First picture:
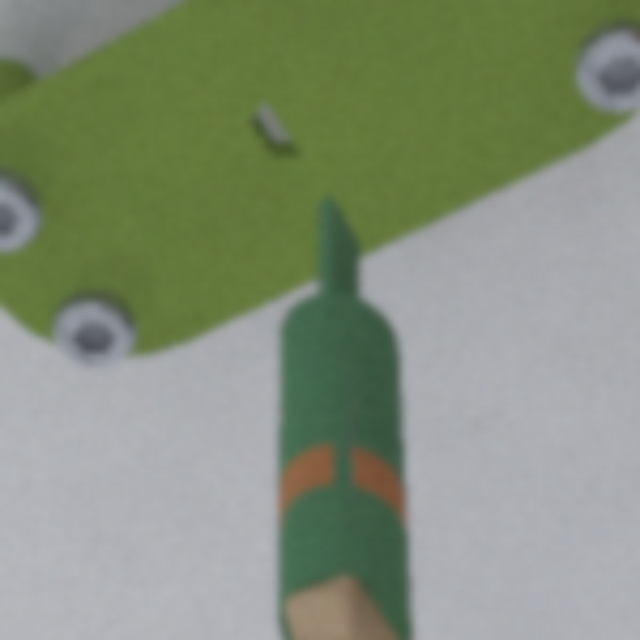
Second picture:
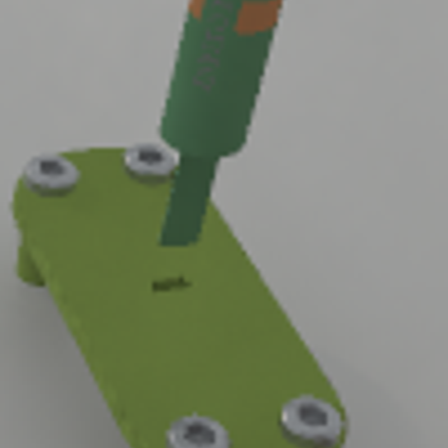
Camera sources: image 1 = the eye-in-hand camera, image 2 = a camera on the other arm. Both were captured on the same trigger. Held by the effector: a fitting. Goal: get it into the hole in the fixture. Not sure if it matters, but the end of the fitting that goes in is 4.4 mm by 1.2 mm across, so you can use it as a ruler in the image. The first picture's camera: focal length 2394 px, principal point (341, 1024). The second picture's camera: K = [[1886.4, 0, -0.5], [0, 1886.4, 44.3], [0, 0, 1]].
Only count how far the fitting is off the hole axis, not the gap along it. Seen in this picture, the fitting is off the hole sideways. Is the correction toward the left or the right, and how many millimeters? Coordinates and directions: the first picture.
Toward the left, 4 mm
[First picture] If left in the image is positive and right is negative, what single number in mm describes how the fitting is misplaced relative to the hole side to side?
-4 mm
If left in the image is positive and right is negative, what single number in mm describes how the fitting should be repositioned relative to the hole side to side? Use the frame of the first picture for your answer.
+4 mm
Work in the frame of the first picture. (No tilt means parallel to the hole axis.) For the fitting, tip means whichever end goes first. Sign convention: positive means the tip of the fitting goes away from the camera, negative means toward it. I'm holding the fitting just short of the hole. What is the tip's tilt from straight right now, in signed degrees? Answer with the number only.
2
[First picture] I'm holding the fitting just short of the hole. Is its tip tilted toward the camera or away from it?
Away from the camera.
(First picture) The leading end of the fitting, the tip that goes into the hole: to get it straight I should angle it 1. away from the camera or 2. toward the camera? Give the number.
2
